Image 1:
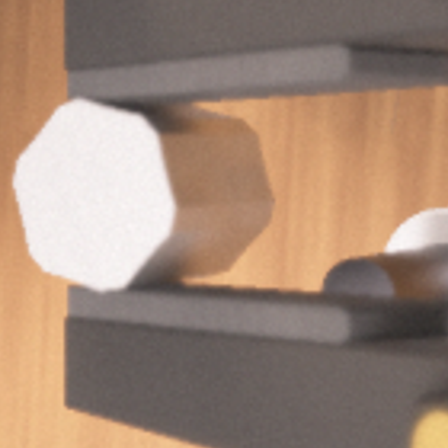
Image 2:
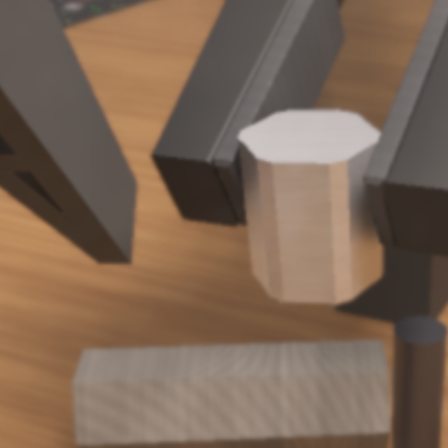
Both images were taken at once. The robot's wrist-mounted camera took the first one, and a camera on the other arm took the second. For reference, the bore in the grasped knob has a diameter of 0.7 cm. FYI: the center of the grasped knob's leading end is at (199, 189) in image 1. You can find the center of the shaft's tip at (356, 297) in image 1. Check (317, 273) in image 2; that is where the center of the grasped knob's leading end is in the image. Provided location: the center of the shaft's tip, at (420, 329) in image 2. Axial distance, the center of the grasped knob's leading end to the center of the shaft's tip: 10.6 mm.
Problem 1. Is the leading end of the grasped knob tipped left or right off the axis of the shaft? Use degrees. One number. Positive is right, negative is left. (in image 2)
1

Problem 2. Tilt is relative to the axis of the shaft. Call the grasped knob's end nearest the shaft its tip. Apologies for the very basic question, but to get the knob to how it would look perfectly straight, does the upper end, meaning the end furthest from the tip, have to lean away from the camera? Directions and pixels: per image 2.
Yes

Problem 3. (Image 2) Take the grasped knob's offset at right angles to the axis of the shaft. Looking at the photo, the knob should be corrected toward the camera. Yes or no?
No

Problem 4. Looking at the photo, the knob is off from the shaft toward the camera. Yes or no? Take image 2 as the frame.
Yes
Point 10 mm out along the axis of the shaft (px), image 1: (311, 307)
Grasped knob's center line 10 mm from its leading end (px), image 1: (134, 193)
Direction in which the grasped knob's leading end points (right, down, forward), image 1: [0.52, -0.03, 0.85]
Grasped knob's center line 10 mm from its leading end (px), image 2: (312, 190)
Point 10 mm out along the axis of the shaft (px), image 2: (423, 255)
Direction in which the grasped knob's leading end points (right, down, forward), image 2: [0.01, 0.79, 0.61]
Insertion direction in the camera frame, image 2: [-0.02, 0.83, 0.56]
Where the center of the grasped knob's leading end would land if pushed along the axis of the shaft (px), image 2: (320, 353)
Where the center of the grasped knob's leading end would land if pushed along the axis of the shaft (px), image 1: (253, 186)

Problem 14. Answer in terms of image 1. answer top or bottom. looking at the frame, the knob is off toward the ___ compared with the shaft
top

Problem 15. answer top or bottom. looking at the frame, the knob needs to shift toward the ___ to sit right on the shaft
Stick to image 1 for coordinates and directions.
bottom
